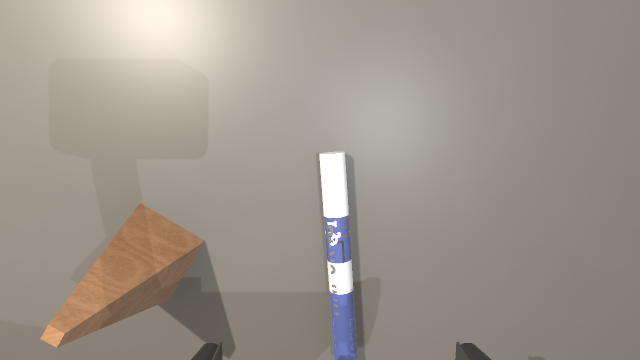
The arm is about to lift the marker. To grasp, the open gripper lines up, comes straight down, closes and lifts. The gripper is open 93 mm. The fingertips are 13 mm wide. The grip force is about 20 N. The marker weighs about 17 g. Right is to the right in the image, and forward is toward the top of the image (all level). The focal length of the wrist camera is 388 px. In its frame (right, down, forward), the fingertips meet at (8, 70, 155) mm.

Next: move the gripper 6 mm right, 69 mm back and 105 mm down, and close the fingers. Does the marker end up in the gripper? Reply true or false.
true

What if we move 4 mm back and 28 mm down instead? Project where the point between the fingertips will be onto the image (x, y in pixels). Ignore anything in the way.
(336, 329)

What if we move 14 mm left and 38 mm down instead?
(305, 310)
